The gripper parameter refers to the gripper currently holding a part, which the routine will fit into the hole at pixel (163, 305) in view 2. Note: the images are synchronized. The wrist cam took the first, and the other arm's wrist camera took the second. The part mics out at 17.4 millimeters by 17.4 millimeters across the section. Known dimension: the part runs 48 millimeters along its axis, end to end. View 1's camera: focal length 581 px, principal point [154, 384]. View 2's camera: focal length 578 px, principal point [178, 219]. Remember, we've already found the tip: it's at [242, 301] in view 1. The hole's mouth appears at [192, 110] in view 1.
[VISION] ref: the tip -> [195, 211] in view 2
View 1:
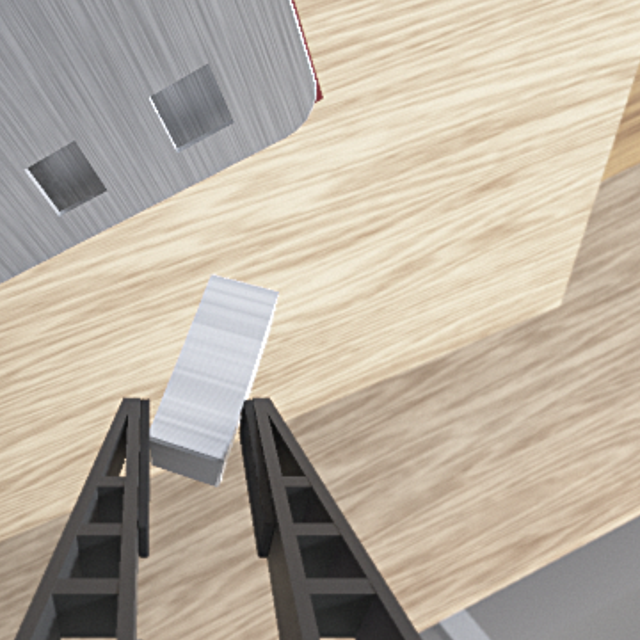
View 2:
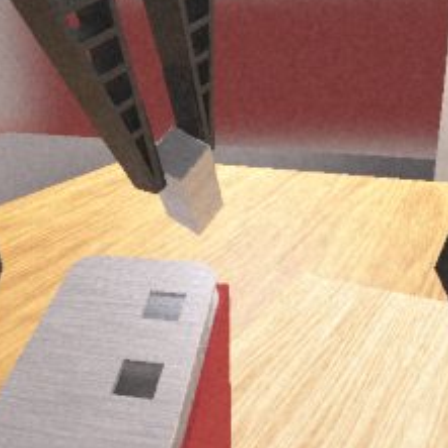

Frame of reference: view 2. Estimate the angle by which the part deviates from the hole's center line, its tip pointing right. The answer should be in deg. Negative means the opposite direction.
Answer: +7

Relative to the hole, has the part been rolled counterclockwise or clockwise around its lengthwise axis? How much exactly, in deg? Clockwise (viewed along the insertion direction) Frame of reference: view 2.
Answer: Clockwise, 28°

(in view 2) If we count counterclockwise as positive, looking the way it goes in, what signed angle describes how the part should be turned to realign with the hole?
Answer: 28°

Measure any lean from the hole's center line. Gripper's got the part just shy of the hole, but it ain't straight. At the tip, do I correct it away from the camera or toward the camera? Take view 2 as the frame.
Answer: Toward

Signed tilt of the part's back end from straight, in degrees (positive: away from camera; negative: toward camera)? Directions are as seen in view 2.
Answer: -27°

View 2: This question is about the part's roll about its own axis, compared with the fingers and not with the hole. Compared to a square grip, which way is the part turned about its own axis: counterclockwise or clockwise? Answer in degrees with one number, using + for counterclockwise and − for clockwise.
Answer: +2

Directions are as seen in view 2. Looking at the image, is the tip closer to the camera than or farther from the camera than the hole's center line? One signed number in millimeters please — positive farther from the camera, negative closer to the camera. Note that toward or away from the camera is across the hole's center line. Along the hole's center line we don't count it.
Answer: -11.8

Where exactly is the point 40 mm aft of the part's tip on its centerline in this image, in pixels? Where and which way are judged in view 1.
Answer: [194, 434]

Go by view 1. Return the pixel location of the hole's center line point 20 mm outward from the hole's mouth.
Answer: [199, 139]

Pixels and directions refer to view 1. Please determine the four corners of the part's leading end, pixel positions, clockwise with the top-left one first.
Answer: [214, 274], [276, 290], [267, 326], [211, 311]

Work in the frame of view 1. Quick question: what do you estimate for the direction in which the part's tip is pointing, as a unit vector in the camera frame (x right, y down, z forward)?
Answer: [0.34, -0.84, 0.43]

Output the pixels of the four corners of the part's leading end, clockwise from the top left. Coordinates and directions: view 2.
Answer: [192, 189], [221, 206], [199, 234], [170, 216]

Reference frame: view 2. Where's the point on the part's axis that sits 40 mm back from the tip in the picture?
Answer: [180, 163]

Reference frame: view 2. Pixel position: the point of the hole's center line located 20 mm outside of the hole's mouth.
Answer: [158, 276]

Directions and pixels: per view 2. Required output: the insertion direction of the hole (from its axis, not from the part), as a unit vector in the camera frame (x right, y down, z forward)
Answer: [0.11, 0.80, 0.59]

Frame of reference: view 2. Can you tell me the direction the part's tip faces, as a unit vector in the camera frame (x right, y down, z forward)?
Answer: [0.17, 0.43, 0.88]

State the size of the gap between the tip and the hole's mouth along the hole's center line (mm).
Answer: 64.3 mm

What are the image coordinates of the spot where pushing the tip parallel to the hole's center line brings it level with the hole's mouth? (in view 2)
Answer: [208, 315]

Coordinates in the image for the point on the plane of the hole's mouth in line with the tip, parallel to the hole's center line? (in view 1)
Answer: [211, 180]
